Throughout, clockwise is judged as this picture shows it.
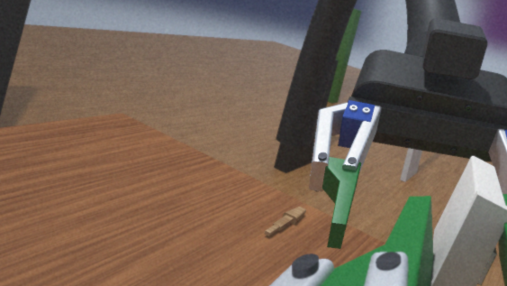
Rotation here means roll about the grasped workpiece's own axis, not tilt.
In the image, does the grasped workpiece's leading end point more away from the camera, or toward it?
away
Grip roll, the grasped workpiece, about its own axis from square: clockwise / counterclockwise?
clockwise
